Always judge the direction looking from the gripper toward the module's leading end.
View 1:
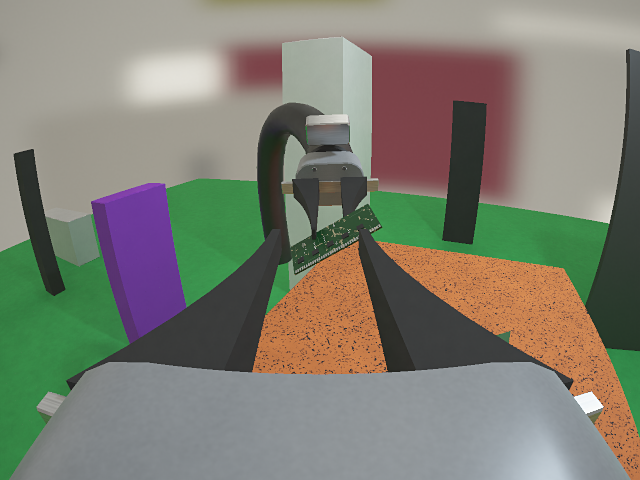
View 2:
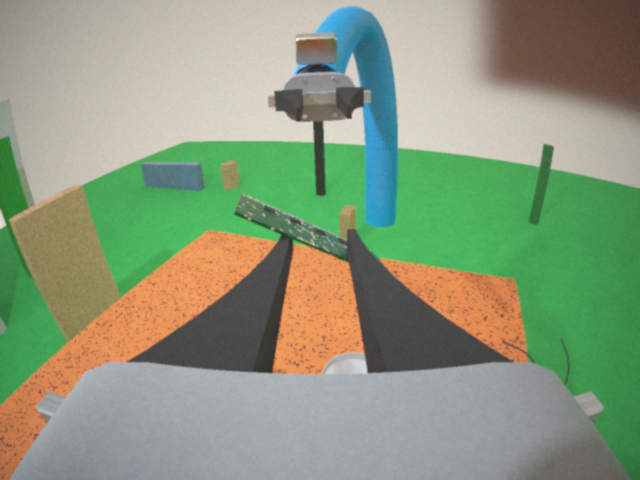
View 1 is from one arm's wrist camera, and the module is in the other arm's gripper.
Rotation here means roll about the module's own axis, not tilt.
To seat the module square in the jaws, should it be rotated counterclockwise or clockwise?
Counterclockwise

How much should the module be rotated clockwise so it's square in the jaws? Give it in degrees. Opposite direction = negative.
-26.6

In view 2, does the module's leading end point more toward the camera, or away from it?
Away
